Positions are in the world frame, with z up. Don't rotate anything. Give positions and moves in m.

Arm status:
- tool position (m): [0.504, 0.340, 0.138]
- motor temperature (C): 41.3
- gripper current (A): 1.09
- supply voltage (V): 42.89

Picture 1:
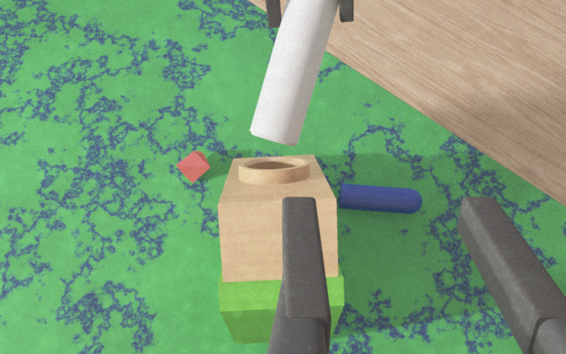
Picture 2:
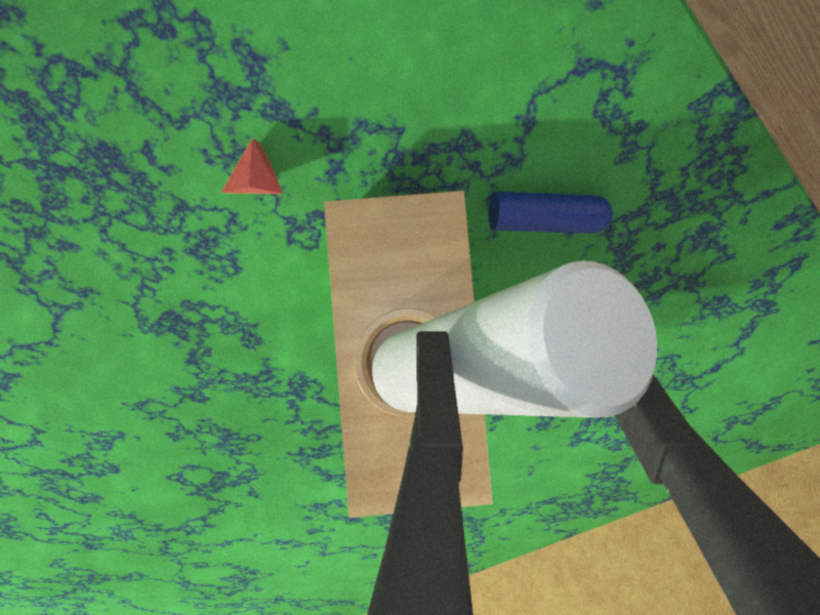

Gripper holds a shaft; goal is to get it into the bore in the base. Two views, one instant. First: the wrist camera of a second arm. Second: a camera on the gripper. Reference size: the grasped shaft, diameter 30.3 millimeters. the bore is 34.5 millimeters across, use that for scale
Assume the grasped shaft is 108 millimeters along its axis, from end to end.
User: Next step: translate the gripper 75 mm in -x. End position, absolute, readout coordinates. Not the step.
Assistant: [0.429, 0.340, 0.138]
